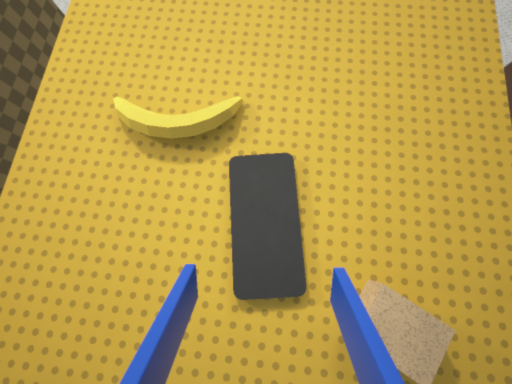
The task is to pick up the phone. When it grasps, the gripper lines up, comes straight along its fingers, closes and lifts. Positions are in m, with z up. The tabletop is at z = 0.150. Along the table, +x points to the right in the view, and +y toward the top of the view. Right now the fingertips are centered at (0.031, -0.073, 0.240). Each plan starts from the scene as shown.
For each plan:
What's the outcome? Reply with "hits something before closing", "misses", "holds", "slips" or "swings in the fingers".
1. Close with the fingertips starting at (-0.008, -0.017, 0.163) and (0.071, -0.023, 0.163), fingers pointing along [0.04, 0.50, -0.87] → slips
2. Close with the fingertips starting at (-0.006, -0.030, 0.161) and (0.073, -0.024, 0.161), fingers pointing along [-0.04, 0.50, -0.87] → holds
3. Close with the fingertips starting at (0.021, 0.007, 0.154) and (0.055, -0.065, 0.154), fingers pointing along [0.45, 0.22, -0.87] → hits something before closing
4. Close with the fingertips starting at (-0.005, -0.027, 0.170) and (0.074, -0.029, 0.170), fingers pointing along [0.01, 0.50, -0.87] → misses
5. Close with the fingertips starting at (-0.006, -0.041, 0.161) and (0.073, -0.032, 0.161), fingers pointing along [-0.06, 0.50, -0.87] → holds
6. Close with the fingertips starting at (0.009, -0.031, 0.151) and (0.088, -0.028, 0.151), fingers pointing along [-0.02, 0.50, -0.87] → hits something before closing
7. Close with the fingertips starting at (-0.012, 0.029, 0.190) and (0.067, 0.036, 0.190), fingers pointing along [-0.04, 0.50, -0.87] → misses
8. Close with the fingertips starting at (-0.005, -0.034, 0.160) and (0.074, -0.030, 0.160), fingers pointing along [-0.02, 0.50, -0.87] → holds
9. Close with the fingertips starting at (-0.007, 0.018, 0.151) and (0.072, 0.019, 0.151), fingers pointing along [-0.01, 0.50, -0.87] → hits something before closing
